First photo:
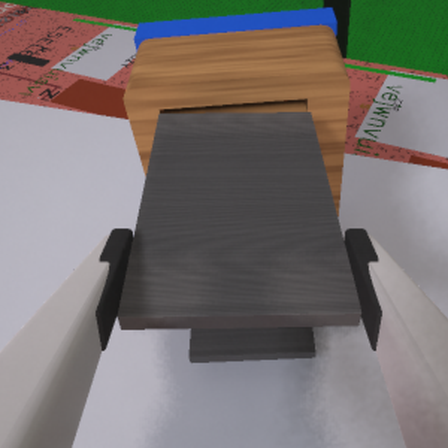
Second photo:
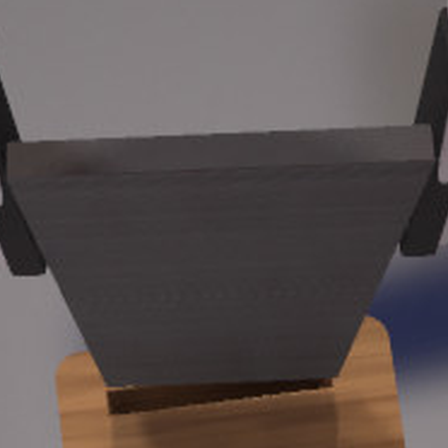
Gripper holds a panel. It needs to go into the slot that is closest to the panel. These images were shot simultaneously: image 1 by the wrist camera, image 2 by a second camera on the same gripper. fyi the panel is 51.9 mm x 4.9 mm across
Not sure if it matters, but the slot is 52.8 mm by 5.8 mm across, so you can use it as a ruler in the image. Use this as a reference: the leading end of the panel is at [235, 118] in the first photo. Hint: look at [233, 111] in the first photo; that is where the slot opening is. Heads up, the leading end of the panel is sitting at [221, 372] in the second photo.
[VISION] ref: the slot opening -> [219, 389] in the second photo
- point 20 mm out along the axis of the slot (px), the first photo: [233, 146]
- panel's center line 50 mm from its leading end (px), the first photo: [237, 218]
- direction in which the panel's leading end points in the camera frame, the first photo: [-0.02, -0.65, 0.76]
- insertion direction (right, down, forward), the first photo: [0.00, -0.70, 0.72]
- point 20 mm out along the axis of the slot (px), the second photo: [218, 366]
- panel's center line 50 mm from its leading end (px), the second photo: [221, 272]
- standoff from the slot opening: 0.0072 m
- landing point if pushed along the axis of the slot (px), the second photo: [222, 380]
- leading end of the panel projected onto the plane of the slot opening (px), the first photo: [235, 106]

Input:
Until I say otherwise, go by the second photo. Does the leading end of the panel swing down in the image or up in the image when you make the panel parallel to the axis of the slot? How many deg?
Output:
up, 4°

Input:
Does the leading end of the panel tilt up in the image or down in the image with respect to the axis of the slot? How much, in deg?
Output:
down, 4°

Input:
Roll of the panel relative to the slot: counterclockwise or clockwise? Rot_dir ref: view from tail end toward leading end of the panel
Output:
clockwise

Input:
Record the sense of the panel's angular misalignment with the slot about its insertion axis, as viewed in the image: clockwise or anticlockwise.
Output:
clockwise

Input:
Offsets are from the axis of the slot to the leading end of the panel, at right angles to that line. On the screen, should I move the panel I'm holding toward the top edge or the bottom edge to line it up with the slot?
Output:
bottom
